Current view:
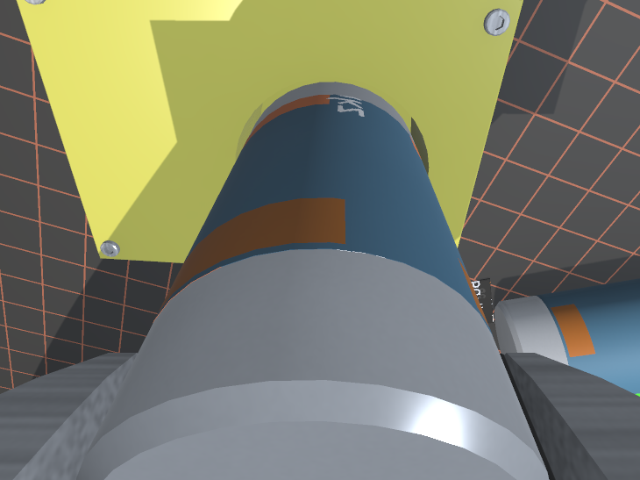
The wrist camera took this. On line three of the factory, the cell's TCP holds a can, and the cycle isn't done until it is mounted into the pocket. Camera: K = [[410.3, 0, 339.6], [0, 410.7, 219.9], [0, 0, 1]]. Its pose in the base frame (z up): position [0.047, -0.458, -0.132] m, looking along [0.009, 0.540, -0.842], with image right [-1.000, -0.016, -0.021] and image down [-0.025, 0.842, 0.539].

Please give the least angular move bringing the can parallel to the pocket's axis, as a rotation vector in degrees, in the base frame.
[0, 1, 0]

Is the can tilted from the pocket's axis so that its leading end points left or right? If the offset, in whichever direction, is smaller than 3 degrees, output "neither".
neither

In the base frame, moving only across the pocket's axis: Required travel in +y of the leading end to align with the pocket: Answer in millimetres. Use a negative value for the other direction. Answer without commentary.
5

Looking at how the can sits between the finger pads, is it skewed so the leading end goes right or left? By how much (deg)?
0 degrees

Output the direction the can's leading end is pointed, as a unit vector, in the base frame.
[0.02, 0.00, -1.00]

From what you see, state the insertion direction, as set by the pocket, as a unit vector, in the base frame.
[0.00, 0.00, -1.00]

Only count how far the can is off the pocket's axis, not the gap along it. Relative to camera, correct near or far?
Far
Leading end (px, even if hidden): (331, 165)
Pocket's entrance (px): (331, 176)
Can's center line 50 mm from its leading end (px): (326, 278)
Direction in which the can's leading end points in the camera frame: [0.00, -0.54, 0.84]
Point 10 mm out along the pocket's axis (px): (330, 192)
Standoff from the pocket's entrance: 3 mm
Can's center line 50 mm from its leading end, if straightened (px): (320, 278)
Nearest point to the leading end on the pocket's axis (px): (331, 180)
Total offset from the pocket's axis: 5 mm
